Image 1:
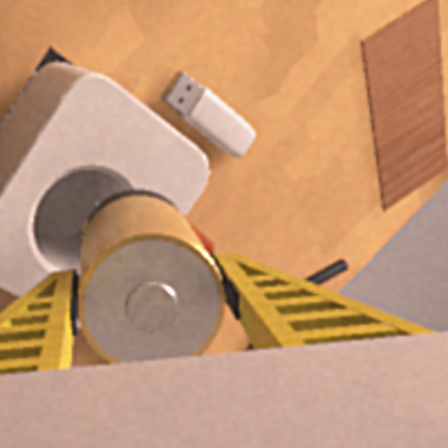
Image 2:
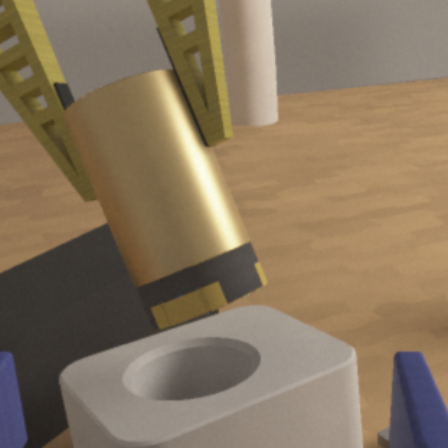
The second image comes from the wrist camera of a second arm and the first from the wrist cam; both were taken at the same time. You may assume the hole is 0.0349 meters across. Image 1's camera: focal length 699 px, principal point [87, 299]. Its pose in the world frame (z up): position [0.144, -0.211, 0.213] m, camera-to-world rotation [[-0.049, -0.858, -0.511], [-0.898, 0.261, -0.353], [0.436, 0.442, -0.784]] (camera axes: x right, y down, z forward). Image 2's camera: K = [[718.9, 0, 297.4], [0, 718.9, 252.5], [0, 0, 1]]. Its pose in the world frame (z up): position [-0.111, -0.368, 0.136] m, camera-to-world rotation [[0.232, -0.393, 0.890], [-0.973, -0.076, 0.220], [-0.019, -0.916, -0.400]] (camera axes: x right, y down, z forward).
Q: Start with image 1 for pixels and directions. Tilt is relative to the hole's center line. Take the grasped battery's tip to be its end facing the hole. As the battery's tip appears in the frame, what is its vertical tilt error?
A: Tip tilted down

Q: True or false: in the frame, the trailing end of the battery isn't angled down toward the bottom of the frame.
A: True

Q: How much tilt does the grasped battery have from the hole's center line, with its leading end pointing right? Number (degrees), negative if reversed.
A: 20

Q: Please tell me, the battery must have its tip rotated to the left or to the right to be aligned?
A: To the left.

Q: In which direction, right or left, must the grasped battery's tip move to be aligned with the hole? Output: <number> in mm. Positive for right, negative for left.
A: -9

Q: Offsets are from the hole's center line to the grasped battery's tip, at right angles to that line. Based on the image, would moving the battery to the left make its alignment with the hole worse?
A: No

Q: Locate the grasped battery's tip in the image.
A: [135, 243]

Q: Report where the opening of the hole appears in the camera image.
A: [86, 224]

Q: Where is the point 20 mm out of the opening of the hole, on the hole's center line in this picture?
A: [109, 244]

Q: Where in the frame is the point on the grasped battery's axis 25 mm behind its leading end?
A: [141, 264]

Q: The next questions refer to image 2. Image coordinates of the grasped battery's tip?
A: [211, 306]

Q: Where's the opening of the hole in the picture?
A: [192, 366]

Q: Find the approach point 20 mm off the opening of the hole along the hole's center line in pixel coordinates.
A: [182, 300]

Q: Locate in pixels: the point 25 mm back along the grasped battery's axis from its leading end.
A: [175, 220]

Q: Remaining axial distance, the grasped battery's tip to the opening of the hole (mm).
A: 19 mm

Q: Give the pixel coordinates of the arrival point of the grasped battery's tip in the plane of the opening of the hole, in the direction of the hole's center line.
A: [220, 369]

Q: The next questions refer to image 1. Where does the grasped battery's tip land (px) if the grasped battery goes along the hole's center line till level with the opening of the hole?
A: [112, 224]

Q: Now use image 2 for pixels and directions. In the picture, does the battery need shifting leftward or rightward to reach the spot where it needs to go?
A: It needs shifting leftward.

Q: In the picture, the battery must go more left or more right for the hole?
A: More left

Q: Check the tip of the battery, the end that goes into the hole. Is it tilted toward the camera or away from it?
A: Toward the camera
